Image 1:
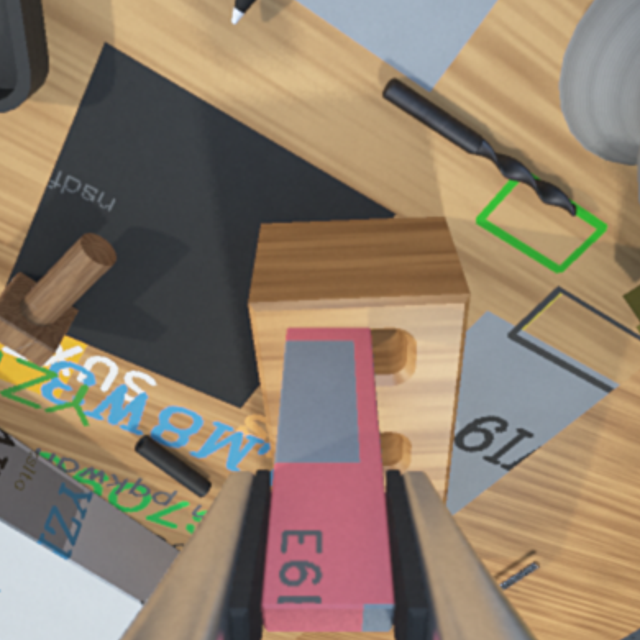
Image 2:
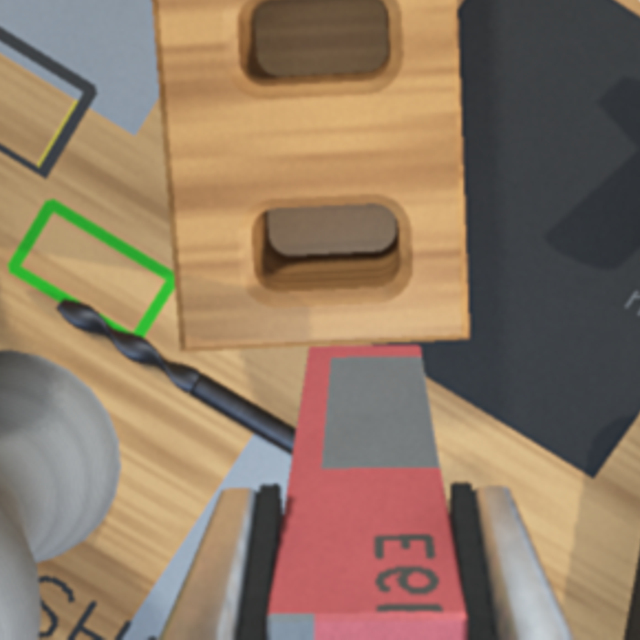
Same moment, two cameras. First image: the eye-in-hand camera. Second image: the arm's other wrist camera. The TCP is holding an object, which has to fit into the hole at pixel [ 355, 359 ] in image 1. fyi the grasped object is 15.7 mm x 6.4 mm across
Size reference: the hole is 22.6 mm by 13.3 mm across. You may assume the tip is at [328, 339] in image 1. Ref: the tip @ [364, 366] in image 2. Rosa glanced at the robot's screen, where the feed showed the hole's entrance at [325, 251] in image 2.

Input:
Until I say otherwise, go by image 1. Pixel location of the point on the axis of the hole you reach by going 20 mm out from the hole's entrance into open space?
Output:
[360, 431]
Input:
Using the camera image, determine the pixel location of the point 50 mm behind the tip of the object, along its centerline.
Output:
[328, 603]
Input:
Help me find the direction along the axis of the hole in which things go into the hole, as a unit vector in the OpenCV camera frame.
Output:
[-0.01, -0.59, 0.81]
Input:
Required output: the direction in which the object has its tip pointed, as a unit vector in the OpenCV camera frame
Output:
[0.00, -0.59, 0.81]
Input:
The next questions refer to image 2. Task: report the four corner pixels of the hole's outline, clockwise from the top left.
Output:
[247, 212], [398, 204], [402, 290], [253, 297]
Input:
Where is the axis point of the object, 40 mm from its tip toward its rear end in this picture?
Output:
[366, 552]
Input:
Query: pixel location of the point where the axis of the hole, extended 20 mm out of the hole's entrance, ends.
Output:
[317, 297]
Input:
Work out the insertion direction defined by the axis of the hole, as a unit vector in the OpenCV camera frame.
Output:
[0.01, -0.12, 0.99]
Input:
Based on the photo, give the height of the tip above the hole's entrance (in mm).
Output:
10 mm
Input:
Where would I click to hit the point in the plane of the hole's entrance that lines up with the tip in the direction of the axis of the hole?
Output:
[364, 339]
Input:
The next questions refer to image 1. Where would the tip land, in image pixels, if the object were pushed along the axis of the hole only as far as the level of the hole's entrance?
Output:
[328, 308]
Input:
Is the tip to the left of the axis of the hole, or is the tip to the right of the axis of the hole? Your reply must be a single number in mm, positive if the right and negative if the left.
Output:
-5
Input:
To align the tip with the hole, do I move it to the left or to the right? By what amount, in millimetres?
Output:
Right, 5 mm
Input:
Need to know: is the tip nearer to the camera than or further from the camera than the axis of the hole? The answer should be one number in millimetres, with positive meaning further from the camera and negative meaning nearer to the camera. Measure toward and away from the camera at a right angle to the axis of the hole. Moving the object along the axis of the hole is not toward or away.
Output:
-14
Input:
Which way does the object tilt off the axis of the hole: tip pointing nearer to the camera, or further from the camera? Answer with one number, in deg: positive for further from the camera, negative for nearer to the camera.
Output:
0
